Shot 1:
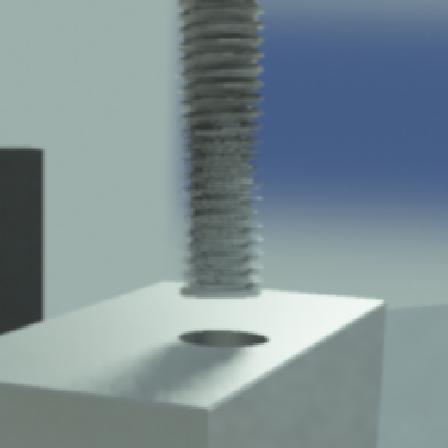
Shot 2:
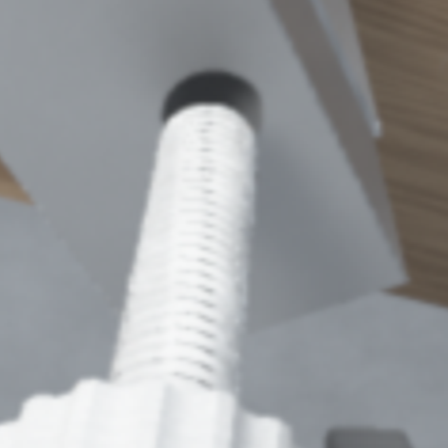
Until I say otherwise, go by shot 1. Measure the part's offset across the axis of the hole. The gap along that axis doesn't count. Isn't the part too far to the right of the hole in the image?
No

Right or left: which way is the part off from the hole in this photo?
It's off to the left.

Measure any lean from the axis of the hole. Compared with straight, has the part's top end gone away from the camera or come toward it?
Away

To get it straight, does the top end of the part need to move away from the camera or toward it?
Toward

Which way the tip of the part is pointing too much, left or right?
It points too much to the right.

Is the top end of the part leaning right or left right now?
Left

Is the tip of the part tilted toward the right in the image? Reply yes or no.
yes
